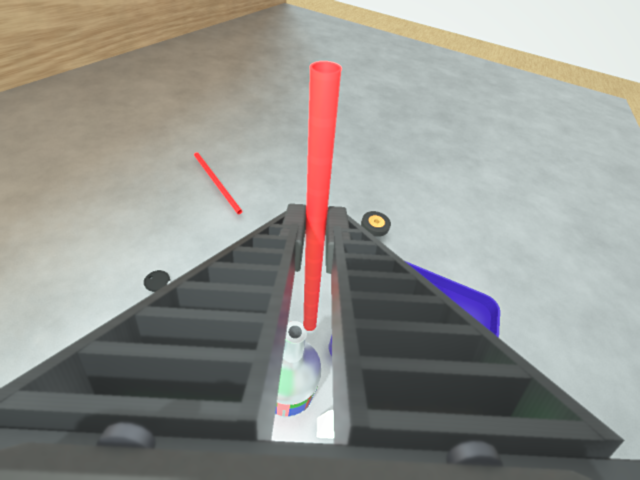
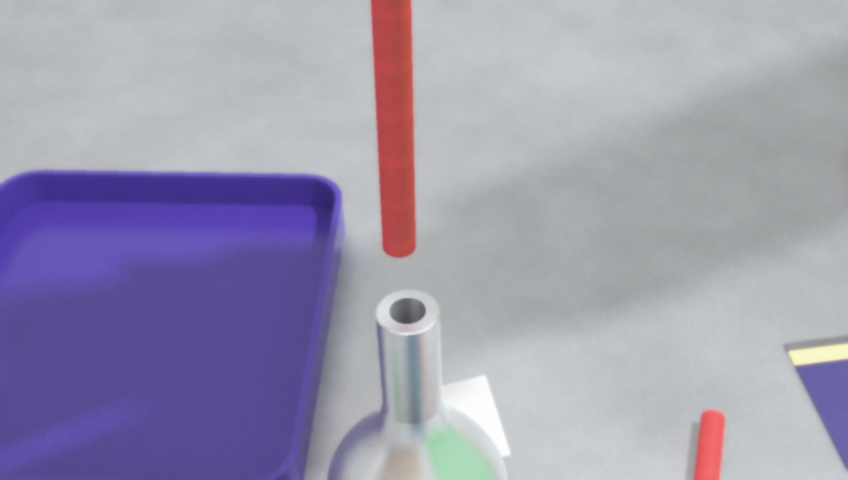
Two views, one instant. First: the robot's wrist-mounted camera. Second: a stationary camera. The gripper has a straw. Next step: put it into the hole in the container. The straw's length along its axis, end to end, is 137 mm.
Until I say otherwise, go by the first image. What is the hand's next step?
Tilt the straw's top 3.8° right, pivoting on its tip. Move the straw 7.8 mm left. Then guide it straight in.

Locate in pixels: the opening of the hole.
(295, 331)

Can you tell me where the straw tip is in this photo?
(309, 324)

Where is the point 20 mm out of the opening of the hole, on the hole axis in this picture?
(297, 316)

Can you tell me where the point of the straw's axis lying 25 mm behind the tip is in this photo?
(311, 302)

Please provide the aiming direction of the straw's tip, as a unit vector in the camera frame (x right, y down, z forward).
[-0.05, 0.66, 0.75]

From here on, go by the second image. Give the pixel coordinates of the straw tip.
(399, 245)

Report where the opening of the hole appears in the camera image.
(407, 310)

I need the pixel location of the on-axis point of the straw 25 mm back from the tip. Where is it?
(396, 162)

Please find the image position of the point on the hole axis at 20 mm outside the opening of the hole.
(404, 245)

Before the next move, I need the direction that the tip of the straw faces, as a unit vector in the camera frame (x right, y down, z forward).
[0.01, 0.71, 0.71]

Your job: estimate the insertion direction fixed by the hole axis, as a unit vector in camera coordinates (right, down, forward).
[0.03, 0.75, 0.66]

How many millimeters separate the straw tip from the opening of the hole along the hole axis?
13.0 mm

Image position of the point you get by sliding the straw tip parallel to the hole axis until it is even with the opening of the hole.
(401, 287)

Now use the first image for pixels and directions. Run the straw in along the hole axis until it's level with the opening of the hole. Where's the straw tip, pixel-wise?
(307, 334)
